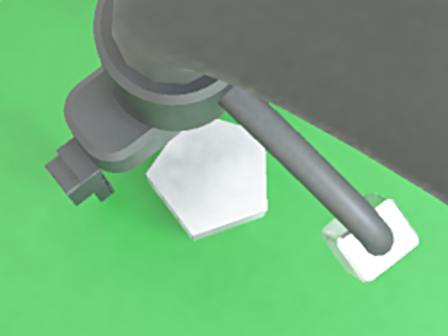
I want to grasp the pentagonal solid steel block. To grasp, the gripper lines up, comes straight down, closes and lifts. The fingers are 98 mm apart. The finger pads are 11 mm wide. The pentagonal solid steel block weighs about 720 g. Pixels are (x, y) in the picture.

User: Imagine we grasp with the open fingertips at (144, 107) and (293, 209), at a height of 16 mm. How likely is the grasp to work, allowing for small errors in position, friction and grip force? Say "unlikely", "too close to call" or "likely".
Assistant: too close to call
